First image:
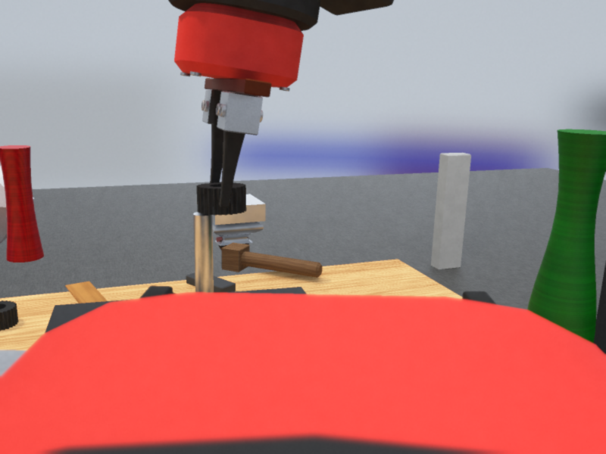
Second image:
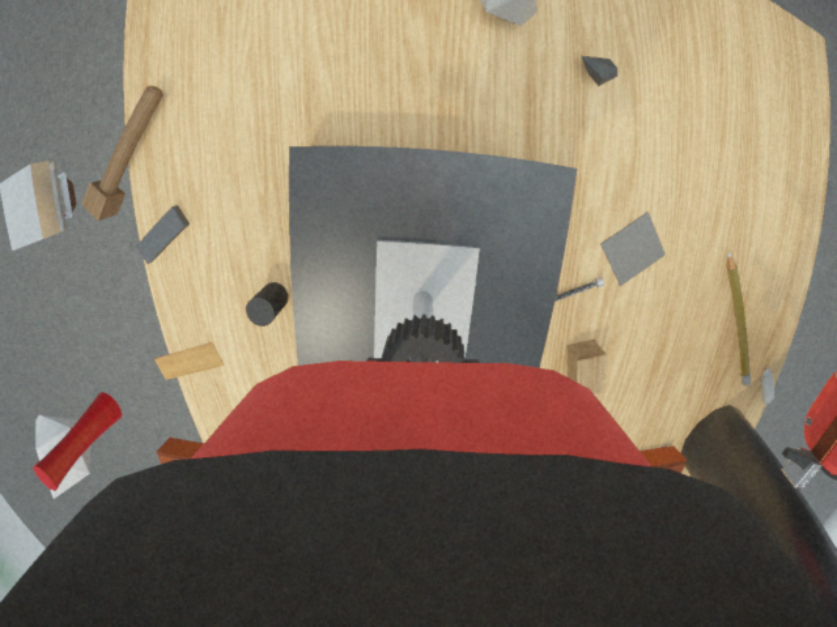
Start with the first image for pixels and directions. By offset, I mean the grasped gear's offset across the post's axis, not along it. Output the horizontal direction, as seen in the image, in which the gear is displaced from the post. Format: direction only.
right
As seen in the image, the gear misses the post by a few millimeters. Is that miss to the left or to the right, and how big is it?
To the right, 9.5 mm
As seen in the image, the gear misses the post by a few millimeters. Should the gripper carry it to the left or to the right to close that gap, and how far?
To the left, 9.5 mm
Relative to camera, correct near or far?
Near
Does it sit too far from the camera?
Yes.
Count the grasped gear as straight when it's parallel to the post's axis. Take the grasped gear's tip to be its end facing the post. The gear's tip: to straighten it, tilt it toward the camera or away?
Away, by 3.1°.
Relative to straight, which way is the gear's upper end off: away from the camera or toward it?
Its upper end is off away from the camera.
